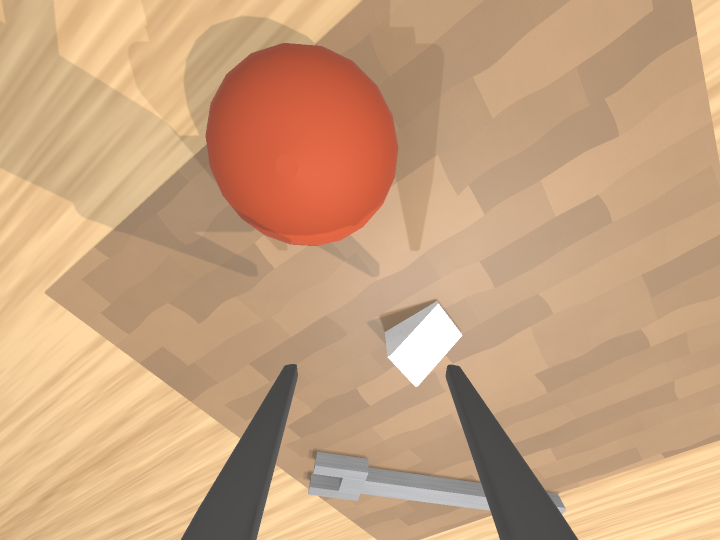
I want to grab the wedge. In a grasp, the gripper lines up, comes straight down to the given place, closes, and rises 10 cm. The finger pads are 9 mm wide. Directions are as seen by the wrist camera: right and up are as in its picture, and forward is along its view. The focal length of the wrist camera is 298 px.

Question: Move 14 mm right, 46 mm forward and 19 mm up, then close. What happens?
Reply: It slips out of the fingers as they lift.
